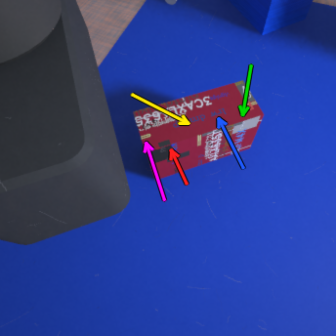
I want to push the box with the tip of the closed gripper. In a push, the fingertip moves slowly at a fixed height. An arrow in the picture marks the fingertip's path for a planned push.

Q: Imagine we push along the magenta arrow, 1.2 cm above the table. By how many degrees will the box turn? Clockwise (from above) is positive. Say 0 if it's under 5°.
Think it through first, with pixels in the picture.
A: The push goes from (164, 199) to (146, 143).
In the picture, it goes mostly up.
The center of mass is at (197, 132). Projected to the push's height, it's at (197, 140).
The push's line passes left of the center of mass.
Pushing up, left of the center of mass, turns it clockwise.
Answer: 40
